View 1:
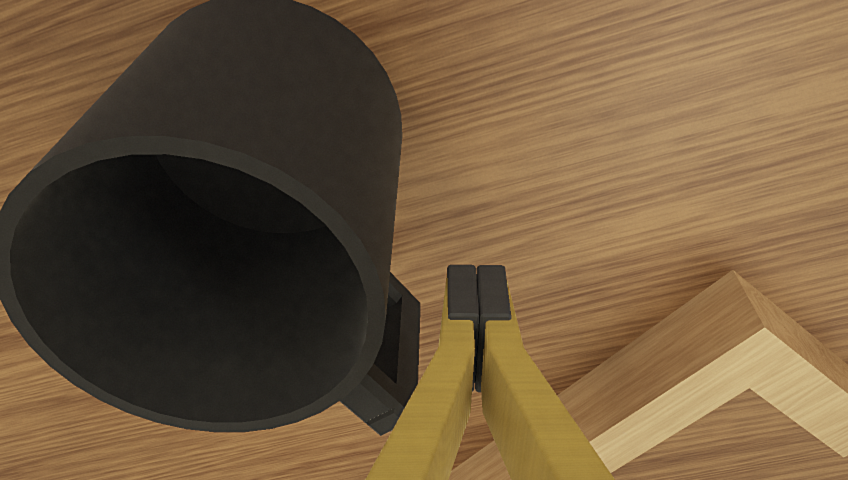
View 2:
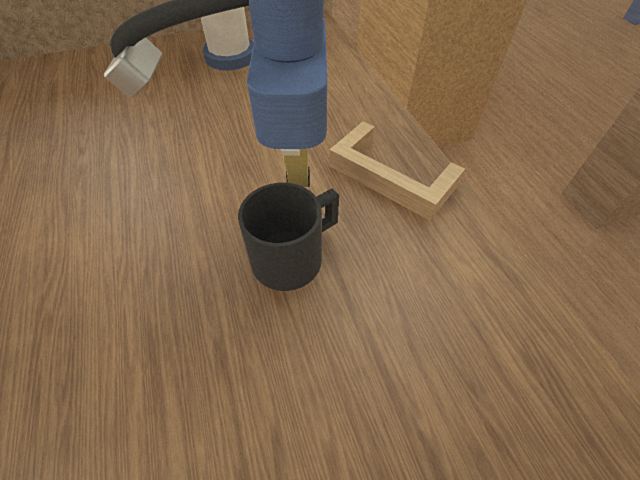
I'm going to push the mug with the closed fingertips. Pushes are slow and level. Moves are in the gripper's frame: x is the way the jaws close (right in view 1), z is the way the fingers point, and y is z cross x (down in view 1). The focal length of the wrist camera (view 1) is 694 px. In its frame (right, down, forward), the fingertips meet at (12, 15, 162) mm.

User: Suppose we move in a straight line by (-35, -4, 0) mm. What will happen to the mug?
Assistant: It slides along with almost no turn.

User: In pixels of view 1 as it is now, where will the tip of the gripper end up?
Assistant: (324, 287)

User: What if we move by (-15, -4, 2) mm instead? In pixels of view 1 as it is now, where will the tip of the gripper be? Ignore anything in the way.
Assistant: (409, 285)

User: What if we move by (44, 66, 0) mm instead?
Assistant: (617, 477)

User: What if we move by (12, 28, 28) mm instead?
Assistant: (507, 314)

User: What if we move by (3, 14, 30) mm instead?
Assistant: (476, 269)

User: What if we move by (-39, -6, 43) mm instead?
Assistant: (329, 184)

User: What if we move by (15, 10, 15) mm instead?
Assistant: (527, 293)
